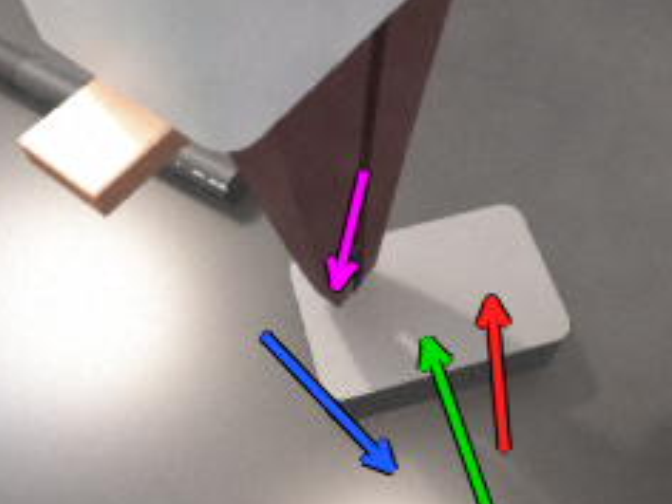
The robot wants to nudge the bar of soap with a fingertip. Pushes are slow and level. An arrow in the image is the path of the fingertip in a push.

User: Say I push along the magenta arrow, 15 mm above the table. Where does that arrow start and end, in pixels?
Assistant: From (363, 174) to (336, 285)

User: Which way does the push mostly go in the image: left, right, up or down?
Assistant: down

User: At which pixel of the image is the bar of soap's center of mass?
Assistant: (424, 311)

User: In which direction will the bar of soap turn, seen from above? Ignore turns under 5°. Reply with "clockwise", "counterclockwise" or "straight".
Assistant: counterclockwise
